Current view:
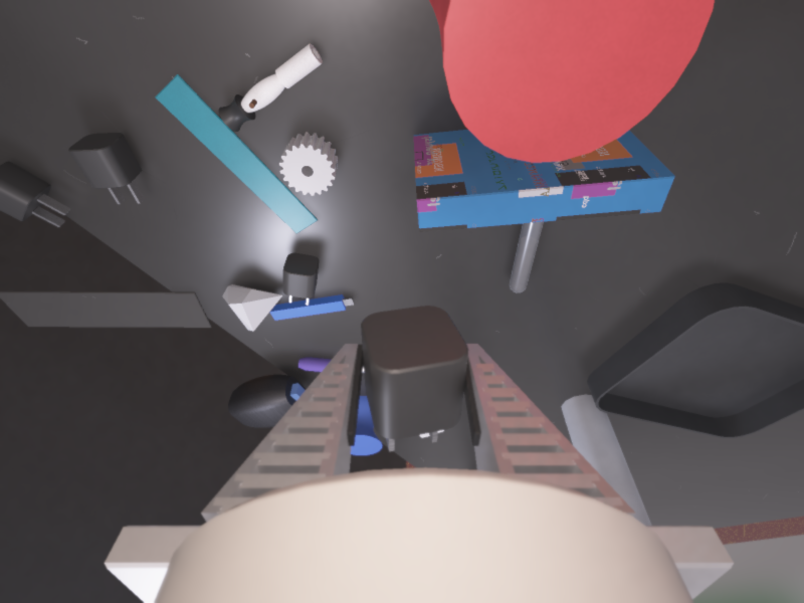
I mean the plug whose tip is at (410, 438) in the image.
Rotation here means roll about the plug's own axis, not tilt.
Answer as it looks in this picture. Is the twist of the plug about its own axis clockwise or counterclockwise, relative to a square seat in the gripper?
Counterclockwise

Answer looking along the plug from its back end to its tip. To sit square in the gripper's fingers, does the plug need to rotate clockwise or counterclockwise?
Clockwise
